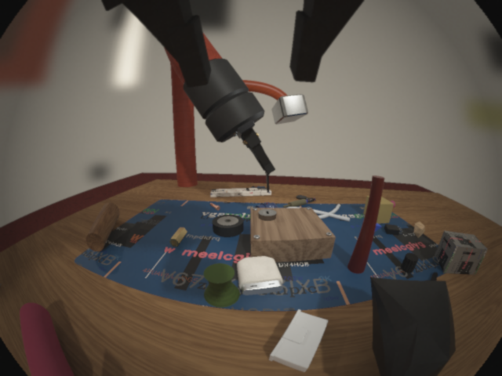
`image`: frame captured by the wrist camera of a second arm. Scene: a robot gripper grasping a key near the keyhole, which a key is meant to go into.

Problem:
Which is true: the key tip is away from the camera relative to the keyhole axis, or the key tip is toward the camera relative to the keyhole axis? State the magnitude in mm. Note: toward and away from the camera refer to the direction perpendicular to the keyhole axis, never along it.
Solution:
Unclear from this view: probably between 11.0 mm away and 24.0 mm away. A closer look or another angle would help.
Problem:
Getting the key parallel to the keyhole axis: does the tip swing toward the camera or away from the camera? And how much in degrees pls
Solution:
Unclear from this view: somewhere between 12° toward and 22° away. I'd look again from closer, or from another side.
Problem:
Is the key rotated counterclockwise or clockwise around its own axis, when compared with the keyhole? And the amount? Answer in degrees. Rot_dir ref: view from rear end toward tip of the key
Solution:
Unclear from this view: probably between 4° clockwise and 67° counterclockwise. I'd look again from closer, or from another side.
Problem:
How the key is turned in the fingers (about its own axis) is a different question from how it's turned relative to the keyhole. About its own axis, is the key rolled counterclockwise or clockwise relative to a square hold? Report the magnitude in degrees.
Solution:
Hard to tell from this view: somewhere between 61° clockwise and 10° counterclockwise. I'd look again from closer, or from another side.
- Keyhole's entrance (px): (267,212)
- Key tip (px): (268,192)
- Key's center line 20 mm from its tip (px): (267,176)
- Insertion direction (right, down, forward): [0.00, 0.97, 0.26]
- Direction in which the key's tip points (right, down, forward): [0.06, 0.97, 0.24]
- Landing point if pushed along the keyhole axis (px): (267,208)
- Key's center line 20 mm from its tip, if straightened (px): (268,176)
